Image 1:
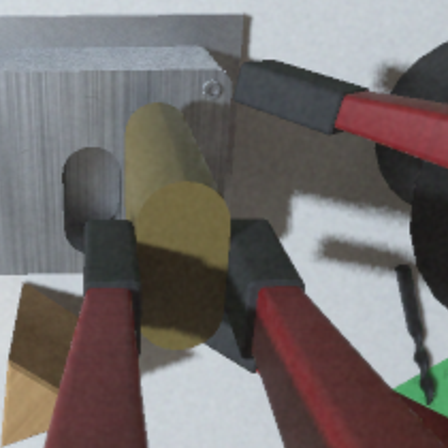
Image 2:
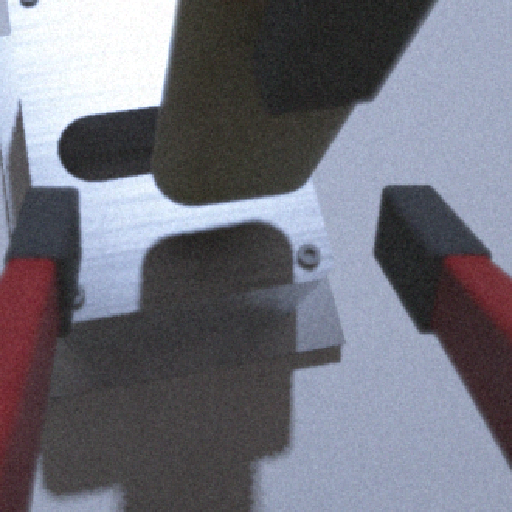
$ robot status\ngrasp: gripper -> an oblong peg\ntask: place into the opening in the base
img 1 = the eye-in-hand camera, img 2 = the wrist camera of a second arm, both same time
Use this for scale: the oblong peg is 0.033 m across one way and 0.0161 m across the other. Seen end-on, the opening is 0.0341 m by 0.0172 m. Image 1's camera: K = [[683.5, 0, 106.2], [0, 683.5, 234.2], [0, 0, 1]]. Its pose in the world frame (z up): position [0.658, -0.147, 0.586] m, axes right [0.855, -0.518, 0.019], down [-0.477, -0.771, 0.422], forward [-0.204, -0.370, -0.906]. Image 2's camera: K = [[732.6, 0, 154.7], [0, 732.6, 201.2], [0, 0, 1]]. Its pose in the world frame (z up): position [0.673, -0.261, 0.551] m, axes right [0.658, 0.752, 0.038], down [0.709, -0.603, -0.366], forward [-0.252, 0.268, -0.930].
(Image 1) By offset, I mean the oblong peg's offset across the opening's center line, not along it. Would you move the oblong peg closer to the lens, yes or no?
No
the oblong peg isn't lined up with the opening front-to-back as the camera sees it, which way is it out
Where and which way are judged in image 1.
forward, toward the camera
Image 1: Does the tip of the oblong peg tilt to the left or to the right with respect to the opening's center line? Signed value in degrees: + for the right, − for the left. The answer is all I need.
+0.4
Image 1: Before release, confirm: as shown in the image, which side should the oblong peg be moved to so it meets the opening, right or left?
Left
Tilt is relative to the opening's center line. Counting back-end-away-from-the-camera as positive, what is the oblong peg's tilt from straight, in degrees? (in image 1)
-1.9 degrees
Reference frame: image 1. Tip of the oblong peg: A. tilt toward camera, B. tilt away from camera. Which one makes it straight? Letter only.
A
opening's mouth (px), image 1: (92, 202)
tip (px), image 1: (155, 165)
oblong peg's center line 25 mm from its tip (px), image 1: (164, 199)
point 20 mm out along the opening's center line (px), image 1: (92, 231)
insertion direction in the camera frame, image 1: [-0.02, -0.42, 0.91]
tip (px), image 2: (233, 164)
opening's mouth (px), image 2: (132, 142)
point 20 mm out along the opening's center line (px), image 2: (132, 98)
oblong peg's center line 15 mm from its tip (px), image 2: (246, 128)
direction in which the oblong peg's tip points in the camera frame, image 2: [-0.07, 0.38, 0.92]
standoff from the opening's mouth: 17.9 mm
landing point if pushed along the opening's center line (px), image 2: (222, 197)
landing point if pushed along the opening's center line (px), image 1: (150, 144)
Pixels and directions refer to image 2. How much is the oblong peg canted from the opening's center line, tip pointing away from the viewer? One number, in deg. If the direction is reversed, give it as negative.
-1.2
